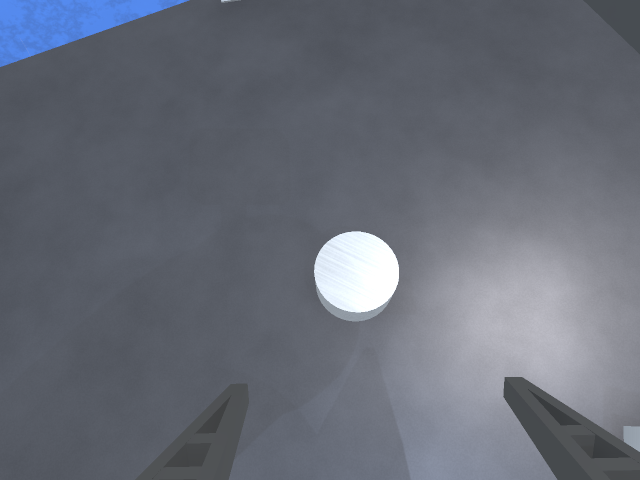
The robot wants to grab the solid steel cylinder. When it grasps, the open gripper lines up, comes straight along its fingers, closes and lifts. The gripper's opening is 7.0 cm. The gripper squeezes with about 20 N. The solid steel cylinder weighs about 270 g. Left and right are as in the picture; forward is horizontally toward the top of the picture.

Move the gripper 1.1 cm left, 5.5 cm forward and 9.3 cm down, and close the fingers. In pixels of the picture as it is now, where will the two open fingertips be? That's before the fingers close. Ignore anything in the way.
(267, 290) and (399, 286)

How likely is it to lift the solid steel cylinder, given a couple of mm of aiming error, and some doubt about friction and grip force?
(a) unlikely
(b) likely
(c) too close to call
c
